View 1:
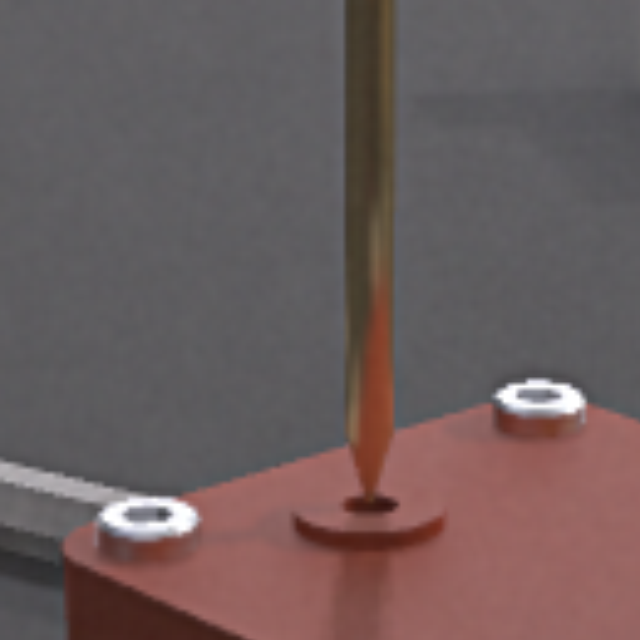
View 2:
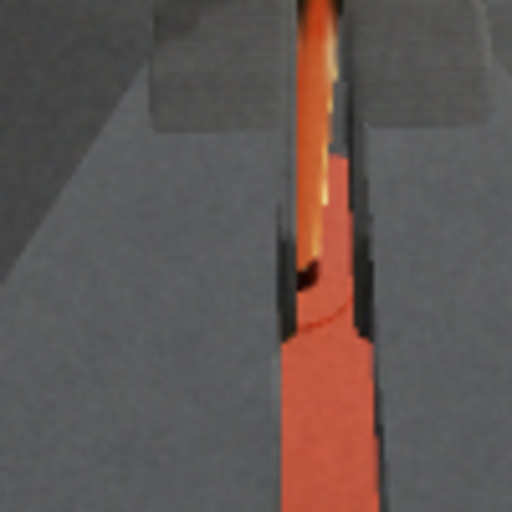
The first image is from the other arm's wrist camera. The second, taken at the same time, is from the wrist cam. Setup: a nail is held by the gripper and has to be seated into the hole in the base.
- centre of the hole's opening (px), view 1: (369,504)
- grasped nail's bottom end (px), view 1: (369,502)
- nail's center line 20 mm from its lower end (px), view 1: (370,209)
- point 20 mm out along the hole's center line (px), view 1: (366,216)
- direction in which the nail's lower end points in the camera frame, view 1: [-0.02, 0.95, 0.32]
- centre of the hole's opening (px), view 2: (299,271)
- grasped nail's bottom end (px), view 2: (300,269)
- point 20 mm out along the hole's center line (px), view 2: (294,170)
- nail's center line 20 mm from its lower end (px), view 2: (307,164)
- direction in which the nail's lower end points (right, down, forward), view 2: [-0.03, 0.61, 0.79]
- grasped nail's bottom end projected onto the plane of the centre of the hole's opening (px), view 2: (300,270)
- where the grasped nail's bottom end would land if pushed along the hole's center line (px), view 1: (369,504)

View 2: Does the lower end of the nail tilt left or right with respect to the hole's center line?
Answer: left

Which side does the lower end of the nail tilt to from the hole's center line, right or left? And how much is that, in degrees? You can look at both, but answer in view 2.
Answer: 3° left

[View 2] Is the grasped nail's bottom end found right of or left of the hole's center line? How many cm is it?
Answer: 0.01 cm right

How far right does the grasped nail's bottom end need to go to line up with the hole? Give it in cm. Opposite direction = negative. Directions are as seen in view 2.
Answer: -0.01

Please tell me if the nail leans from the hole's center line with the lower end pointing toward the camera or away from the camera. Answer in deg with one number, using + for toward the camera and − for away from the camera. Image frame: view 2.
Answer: 1
